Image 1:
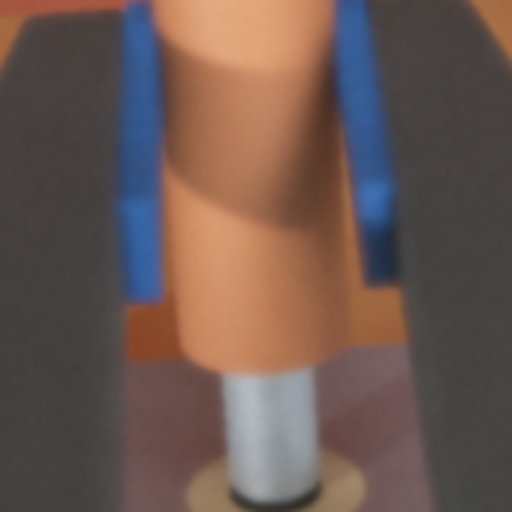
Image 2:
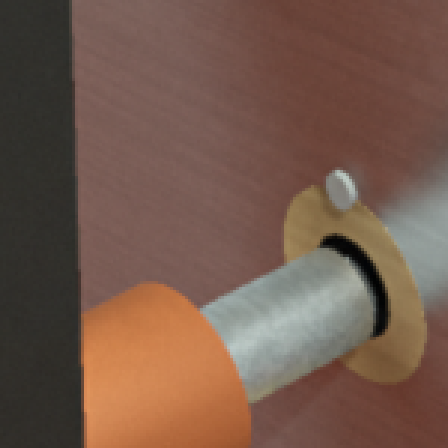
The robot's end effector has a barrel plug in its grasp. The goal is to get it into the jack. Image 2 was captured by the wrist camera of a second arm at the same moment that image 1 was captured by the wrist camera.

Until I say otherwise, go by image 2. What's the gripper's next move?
It's lined up and straight, so guide it straight in.
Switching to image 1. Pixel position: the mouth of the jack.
(275, 491)
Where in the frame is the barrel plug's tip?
(275, 488)
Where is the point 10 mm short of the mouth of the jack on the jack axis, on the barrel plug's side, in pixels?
(266, 352)
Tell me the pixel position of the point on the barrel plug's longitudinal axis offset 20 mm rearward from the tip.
(256, 201)
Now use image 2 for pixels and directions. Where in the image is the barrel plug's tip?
(351, 290)
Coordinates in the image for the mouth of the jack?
(353, 286)
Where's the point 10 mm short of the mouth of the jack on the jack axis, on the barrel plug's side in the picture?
(203, 365)
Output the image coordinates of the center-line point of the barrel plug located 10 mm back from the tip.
(201, 369)
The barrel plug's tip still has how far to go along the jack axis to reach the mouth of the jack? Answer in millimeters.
0.2 mm
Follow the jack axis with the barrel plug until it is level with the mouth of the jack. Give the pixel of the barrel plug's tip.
(353, 289)
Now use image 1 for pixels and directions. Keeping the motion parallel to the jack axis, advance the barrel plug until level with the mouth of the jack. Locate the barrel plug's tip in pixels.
(275, 490)
